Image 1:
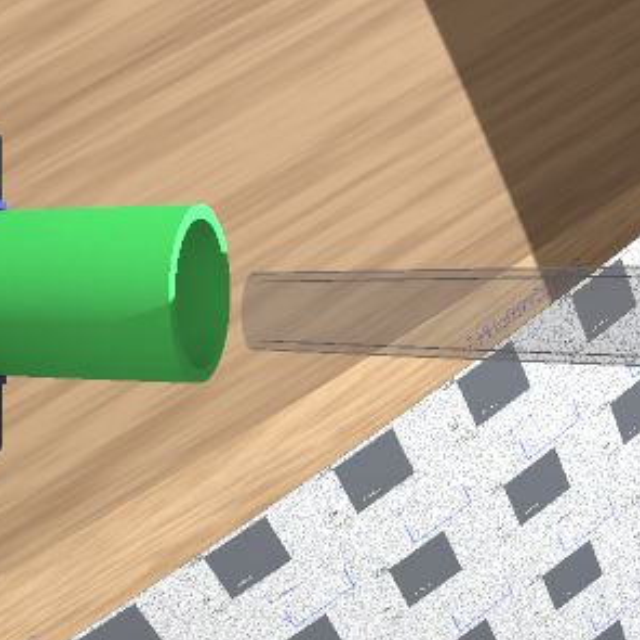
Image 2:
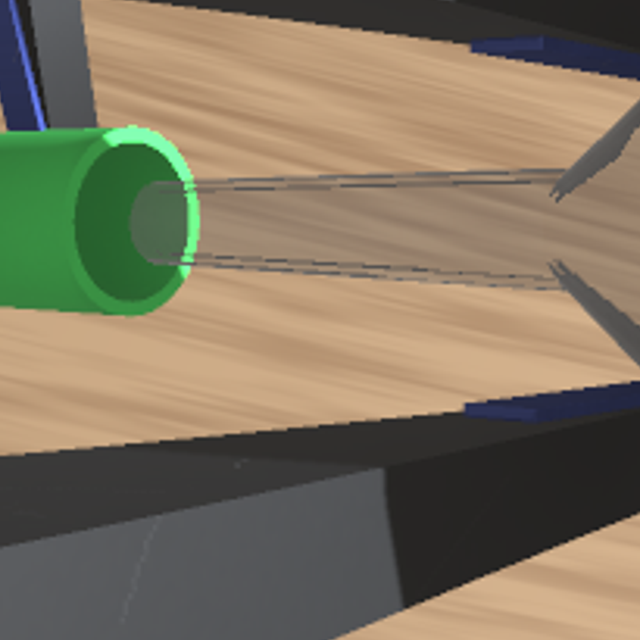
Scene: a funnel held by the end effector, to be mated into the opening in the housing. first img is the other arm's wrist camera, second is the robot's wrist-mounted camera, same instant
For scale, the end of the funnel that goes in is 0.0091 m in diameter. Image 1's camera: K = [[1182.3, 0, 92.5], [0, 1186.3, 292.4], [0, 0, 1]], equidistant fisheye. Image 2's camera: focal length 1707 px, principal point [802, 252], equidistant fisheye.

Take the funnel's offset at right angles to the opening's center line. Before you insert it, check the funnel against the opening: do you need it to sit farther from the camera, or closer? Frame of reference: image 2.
Farther
